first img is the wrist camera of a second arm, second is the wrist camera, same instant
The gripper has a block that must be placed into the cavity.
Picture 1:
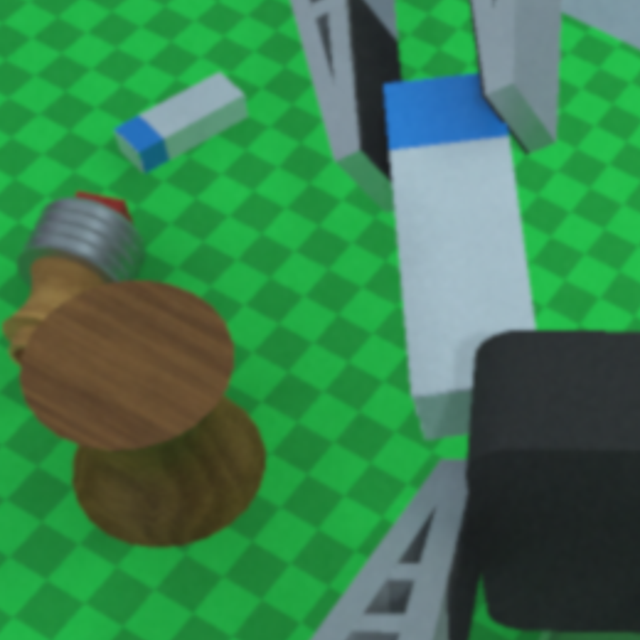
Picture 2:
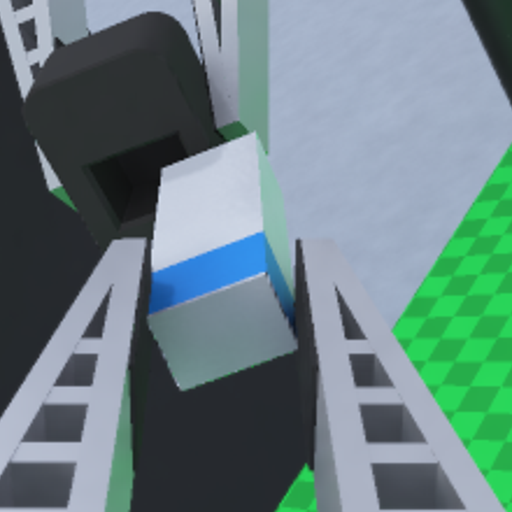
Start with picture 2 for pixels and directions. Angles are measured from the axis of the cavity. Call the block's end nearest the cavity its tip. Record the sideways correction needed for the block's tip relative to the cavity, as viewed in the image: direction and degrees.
Right, 4°
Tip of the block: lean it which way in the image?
Right
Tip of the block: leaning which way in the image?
Left
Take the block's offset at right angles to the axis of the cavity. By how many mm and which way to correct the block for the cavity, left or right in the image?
12.2 mm left
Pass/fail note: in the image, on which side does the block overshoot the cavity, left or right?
Right
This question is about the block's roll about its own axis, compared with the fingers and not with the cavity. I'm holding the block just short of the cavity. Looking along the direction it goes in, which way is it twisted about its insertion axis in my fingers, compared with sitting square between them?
Counterclockwise
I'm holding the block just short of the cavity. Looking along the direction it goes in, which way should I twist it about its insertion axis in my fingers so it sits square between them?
Clockwise
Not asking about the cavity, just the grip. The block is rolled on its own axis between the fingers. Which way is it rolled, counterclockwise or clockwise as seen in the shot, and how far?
Counterclockwise, 23°
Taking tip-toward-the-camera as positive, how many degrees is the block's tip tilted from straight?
-9 degrees
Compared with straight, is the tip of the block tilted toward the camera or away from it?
The tip is tilted 9° away from the camera.
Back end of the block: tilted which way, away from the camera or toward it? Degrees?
Toward the camera, 9°
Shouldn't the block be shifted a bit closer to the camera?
No
